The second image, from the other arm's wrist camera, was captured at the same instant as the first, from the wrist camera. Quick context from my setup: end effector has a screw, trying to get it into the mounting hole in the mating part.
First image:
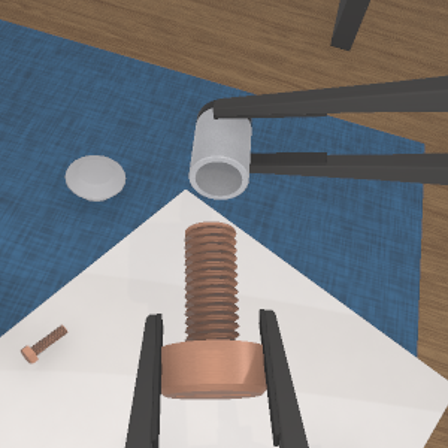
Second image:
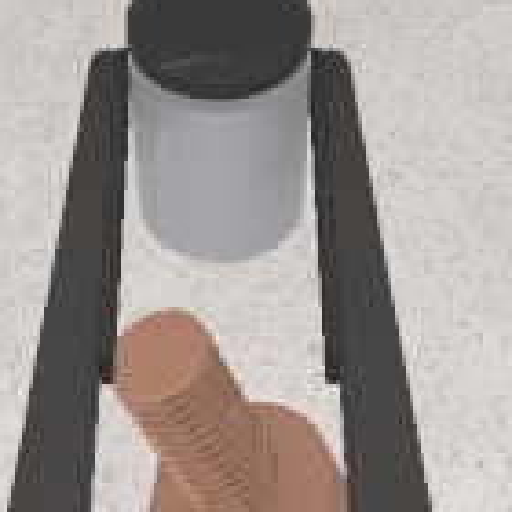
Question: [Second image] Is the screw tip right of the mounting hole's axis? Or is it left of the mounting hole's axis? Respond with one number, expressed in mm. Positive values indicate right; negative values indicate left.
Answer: -9.7
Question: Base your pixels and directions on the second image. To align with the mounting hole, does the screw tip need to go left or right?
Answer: right
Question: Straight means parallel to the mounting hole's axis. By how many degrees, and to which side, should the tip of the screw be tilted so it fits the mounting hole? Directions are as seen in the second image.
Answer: 19° to the right
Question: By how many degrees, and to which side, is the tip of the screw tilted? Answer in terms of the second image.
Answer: 19° to the left
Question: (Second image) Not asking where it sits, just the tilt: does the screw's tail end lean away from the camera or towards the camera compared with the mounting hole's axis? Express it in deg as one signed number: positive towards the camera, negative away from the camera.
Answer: 3
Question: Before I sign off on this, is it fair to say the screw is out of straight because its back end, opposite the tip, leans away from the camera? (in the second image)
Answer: No
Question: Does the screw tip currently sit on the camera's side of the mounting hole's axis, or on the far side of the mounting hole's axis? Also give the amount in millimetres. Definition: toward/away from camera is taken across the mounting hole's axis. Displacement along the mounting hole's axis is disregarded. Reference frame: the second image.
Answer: 0.6 mm to the camera's side
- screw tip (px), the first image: [210, 230]
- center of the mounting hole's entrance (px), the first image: [218, 179]
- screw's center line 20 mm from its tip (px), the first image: [211, 294]
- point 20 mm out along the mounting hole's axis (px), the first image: [214, 222]
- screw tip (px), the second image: [156, 352]
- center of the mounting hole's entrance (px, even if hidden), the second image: [221, 198]
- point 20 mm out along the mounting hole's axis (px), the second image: [223, 295]
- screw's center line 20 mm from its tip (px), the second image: [204, 430]
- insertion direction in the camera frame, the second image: [-0.01, -0.76, -0.65]
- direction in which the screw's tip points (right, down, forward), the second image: [-0.34, -0.74, -0.58]
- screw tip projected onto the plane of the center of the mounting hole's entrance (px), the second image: [145, 205]
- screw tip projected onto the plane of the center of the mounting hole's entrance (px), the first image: [217, 158]
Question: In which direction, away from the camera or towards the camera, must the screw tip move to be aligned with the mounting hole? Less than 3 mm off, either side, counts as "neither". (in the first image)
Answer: away
